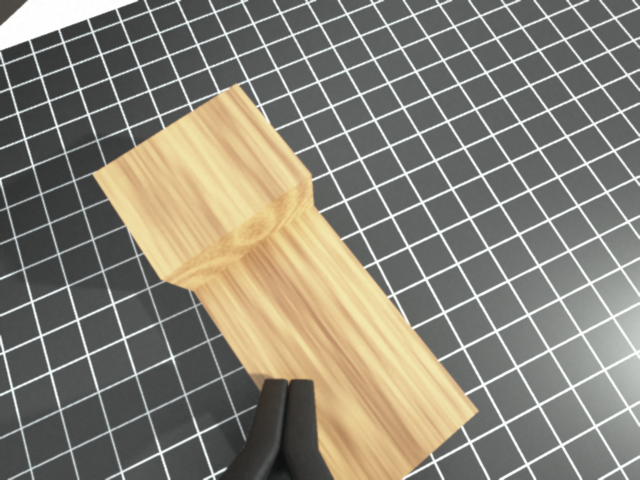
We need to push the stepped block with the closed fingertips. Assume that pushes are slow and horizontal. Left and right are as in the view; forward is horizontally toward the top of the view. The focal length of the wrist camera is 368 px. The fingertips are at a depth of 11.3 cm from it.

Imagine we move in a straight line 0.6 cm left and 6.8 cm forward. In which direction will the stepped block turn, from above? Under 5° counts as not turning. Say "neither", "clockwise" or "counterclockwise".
neither

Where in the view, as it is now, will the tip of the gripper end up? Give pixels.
(276, 189)

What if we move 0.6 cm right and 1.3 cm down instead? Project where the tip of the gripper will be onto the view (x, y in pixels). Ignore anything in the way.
(309, 389)

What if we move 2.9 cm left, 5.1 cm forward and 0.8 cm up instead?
(201, 227)

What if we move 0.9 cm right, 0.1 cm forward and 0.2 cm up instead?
(317, 392)

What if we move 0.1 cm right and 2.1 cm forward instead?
(295, 325)
